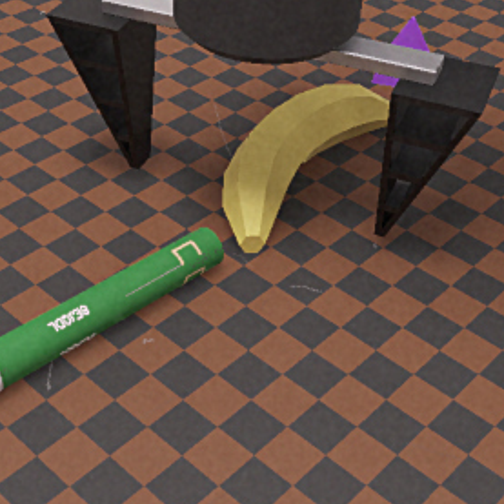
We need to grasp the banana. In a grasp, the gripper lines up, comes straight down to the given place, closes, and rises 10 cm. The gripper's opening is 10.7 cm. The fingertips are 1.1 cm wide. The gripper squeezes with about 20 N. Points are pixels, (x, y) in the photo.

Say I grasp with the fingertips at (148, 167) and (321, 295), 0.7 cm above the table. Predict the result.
It slips out as the fingers close.
